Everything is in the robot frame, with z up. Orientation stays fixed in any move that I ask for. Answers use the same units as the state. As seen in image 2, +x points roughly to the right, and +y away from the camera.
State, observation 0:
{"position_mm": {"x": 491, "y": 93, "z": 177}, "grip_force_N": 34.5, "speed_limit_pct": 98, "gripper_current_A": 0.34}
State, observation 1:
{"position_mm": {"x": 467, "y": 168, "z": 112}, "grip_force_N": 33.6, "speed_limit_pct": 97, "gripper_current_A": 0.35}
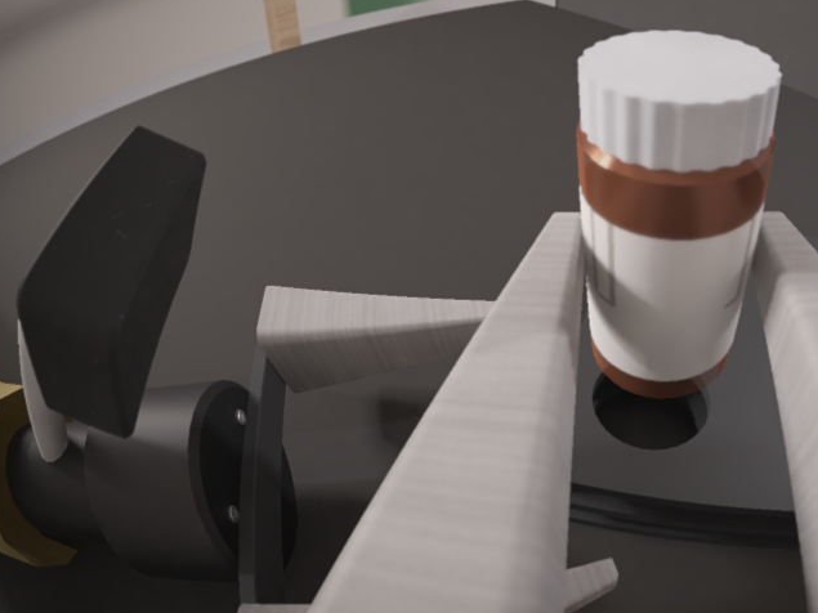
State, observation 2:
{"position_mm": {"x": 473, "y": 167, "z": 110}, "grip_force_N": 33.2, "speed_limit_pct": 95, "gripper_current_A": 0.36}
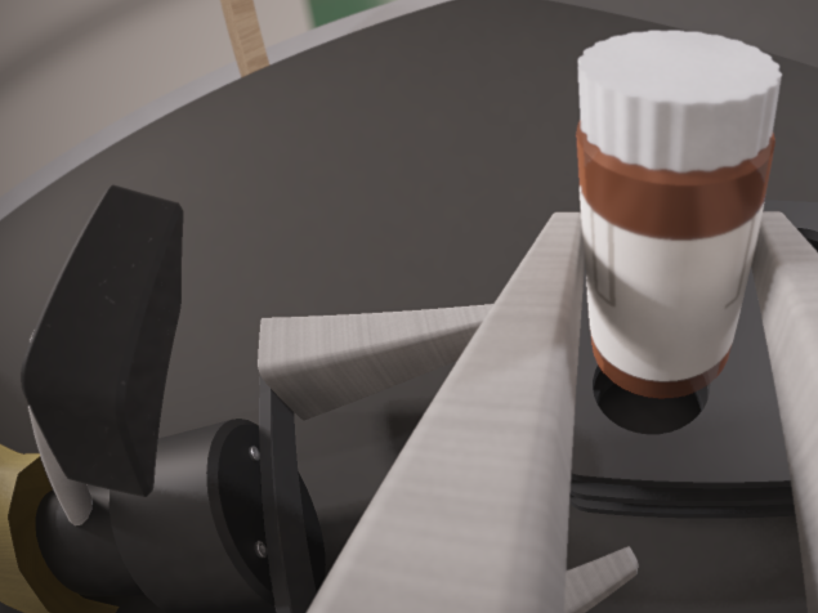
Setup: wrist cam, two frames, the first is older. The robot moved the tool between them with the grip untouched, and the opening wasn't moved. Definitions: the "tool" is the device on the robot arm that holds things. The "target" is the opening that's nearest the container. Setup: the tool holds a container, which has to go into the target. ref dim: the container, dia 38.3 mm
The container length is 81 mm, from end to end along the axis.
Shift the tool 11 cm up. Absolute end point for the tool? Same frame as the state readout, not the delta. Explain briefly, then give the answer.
Now at {"x": 473, "y": 167, "z": 110}
Move by {"x": 0, "y": 0, "z": 110}
x: 473 + 0 = 473
y: 167 + 0 = 167
z: 110 + 110 = 220
Answer: {"x": 473, "y": 167, "z": 220}
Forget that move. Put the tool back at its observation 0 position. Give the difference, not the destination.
{"x": 18, "y": -74, "z": 67}
